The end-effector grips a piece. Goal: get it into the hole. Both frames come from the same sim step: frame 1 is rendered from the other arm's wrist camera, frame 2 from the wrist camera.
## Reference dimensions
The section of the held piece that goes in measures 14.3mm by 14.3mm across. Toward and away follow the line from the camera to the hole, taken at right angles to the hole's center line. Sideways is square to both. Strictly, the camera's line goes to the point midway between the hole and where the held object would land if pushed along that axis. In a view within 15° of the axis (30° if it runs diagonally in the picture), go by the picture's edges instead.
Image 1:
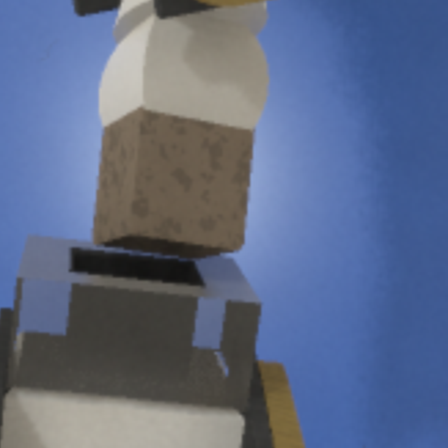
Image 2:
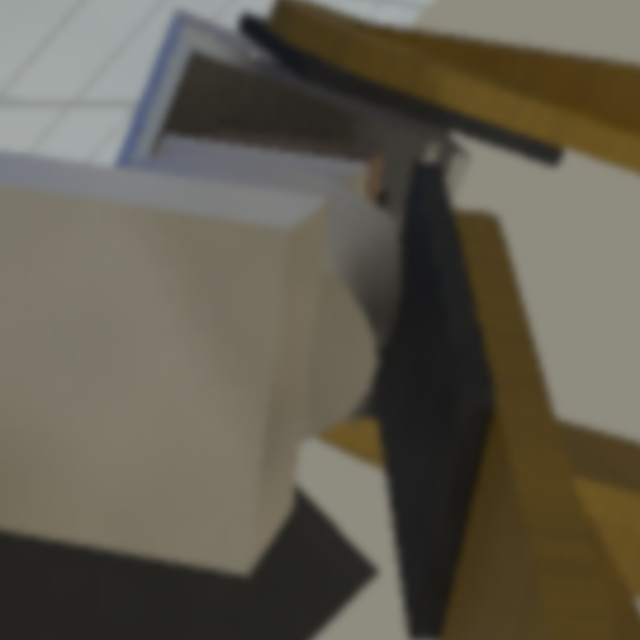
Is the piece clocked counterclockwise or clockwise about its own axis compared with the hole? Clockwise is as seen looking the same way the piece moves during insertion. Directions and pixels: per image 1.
Counterclockwise
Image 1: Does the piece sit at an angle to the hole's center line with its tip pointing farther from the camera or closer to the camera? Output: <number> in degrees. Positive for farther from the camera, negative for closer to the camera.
-18
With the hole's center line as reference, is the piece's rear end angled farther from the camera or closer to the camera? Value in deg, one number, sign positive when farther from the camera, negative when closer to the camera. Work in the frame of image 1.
18
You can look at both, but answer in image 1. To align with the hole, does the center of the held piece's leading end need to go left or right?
Left
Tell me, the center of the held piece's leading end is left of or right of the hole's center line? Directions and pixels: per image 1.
Right
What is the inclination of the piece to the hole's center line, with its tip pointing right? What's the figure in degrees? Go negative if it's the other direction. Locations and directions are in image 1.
1
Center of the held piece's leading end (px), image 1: [164, 247]
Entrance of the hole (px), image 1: [135, 266]
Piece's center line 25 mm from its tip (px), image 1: [185, 46]
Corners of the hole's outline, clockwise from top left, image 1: [75, 248], [189, 261], [200, 285], [74, 271]
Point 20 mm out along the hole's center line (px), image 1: [155, 100]
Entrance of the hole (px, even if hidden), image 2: [275, 243]
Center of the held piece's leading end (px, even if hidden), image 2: [295, 218]
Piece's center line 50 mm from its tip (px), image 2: [164, 312]
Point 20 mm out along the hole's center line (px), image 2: [300, 305]
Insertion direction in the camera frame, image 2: [-0.07, -0.22, 0.97]
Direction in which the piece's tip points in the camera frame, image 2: [0.21, -0.10, 0.97]
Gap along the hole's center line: 2.7 mm
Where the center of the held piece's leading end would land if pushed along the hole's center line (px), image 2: [292, 210]
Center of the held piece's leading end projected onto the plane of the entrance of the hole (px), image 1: [162, 269]
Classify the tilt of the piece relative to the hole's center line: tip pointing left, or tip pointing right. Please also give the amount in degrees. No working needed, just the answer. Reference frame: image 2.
Right, 12°
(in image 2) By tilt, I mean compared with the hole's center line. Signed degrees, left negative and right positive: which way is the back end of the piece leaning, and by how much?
-12°
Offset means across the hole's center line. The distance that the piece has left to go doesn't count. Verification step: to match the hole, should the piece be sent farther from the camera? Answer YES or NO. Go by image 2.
YES
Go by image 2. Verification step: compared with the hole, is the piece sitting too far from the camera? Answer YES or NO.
NO
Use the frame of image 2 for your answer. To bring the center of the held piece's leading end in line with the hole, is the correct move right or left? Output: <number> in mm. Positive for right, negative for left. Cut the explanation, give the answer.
-2.5
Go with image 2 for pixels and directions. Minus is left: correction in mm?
-2.5 mm
